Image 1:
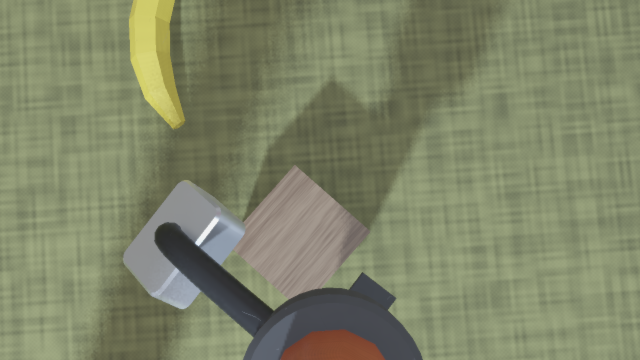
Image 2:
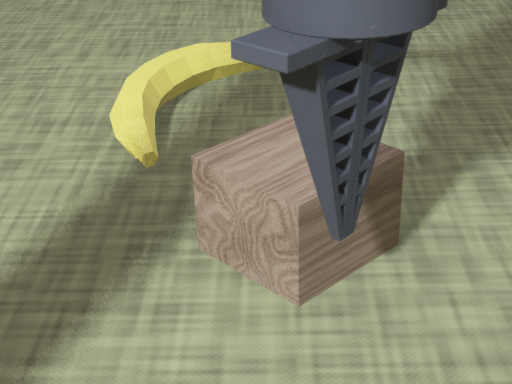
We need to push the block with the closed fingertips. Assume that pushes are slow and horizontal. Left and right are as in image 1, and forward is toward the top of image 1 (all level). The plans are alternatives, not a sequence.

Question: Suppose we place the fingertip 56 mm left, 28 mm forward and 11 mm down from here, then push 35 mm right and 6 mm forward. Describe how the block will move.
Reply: It slides, and turns counterclockwise by about 25° (seen from above).

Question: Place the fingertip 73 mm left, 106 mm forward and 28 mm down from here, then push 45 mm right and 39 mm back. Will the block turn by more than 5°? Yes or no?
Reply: No

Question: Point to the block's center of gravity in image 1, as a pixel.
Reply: (299, 237)

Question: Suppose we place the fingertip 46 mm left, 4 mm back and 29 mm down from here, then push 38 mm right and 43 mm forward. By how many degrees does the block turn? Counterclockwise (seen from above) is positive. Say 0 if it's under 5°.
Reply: 32

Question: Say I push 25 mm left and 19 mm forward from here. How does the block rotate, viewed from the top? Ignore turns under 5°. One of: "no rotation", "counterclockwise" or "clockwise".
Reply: clockwise

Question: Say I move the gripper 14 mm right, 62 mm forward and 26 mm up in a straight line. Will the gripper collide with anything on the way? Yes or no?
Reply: No

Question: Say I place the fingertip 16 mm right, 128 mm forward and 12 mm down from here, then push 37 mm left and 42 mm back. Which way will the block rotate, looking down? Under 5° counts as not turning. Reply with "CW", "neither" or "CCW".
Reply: CCW

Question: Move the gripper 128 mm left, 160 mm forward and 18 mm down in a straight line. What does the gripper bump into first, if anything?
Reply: The block

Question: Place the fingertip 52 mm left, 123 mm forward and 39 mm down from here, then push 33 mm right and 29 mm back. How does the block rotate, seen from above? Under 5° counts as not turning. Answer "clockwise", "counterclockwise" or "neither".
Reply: clockwise

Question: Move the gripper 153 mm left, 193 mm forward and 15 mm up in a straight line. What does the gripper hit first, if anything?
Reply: The block
